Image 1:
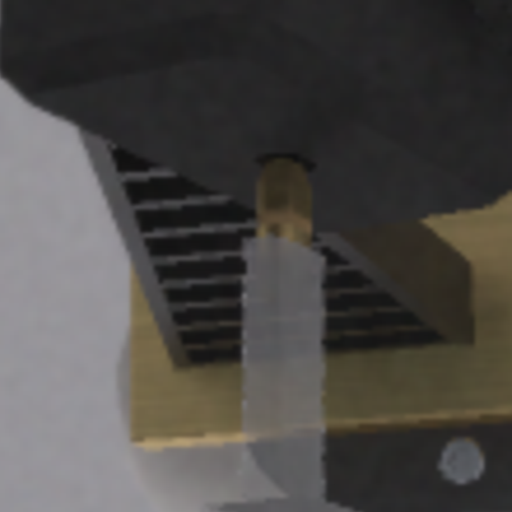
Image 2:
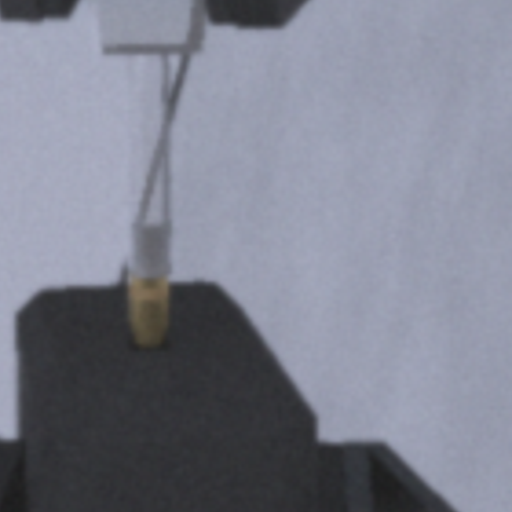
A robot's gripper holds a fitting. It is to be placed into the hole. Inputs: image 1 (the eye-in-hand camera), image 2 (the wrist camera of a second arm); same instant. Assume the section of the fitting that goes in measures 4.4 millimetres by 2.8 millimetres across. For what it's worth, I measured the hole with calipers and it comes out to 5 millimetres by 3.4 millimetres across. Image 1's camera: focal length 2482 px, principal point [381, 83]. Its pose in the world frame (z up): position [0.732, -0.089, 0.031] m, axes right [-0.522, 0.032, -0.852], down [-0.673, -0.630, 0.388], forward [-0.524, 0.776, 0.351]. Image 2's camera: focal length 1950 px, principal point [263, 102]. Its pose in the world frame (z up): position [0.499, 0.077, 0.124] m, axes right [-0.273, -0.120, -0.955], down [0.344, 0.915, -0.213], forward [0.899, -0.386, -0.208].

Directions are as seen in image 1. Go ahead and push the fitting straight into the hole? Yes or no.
Yes. It's lined up and straight, so guide it straight in.
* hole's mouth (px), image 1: [286, 163]
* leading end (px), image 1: [285, 165]
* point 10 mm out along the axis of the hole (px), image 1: [285, 309]
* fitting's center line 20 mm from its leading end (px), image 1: [283, 464]
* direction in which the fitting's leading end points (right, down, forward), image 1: [-0.01, -0.94, 0.34]
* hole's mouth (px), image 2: [149, 343]
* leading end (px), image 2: [149, 340]
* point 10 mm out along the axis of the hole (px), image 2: [148, 217]
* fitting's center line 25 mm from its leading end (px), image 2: [146, 22]
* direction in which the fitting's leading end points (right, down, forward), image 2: [0.00, 0.99, 0.13]
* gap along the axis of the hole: 0.2 mm
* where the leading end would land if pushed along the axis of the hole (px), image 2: [149, 342]
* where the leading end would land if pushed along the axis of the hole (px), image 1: [285, 163]
